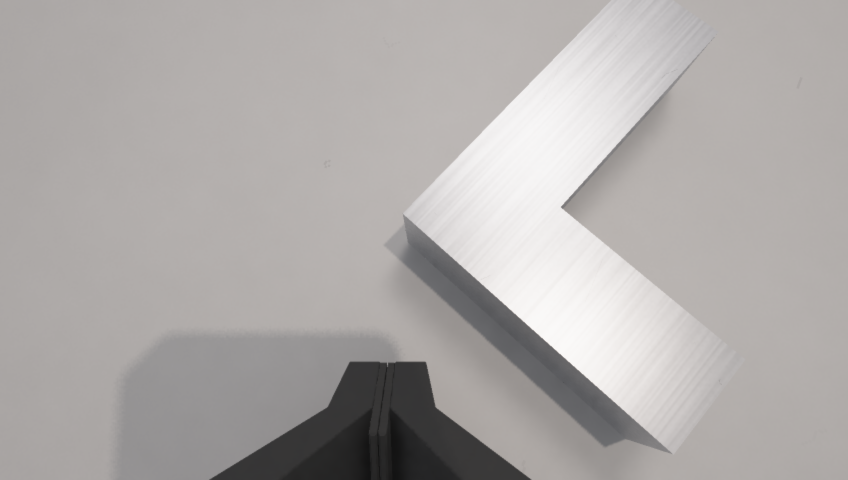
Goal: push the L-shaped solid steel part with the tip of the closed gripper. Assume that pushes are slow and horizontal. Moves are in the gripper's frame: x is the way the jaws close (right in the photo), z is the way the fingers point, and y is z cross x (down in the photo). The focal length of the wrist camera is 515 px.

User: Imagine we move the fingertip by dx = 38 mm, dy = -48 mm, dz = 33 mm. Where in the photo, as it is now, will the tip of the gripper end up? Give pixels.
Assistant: (536, 165)

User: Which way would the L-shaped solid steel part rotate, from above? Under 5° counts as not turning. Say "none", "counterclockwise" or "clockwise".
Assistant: clockwise
